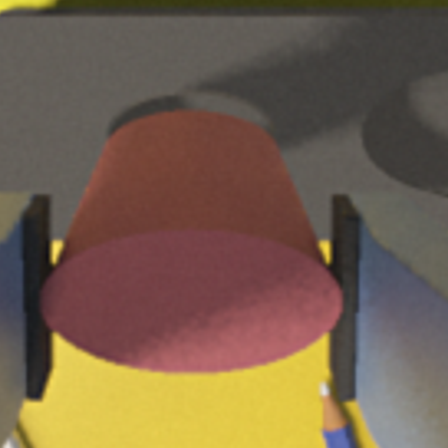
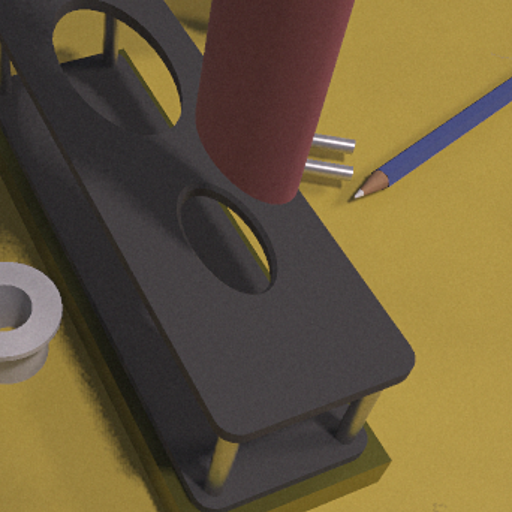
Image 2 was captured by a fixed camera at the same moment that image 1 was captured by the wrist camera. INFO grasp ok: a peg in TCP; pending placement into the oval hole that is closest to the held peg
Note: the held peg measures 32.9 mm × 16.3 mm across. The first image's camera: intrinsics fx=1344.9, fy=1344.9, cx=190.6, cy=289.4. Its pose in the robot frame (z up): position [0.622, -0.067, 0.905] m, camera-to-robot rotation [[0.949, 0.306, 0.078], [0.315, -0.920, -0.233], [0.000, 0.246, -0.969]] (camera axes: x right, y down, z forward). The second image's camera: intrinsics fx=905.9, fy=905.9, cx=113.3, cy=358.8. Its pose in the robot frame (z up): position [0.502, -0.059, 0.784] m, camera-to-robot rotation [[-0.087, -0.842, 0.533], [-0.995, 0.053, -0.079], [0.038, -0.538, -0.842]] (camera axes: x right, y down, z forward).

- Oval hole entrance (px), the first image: [191, 134]
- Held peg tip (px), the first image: [191, 153]
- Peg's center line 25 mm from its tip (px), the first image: [191, 175]
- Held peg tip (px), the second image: [245, 146]
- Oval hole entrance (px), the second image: [226, 236]
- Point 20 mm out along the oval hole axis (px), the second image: [239, 174]
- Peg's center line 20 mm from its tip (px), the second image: [263, 66]
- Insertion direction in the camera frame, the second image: [-0.04, 0.54, 0.84]
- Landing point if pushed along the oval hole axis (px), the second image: [226, 236]
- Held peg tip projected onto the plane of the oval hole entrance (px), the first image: [191, 134]
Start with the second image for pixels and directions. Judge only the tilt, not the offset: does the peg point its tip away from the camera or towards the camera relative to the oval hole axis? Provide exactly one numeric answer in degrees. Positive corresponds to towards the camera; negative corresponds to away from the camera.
0
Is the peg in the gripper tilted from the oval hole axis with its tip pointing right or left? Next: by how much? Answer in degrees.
0°
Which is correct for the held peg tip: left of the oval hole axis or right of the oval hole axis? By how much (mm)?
0 mm
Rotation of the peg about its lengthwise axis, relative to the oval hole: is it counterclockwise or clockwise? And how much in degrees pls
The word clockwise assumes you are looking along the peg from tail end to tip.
0°
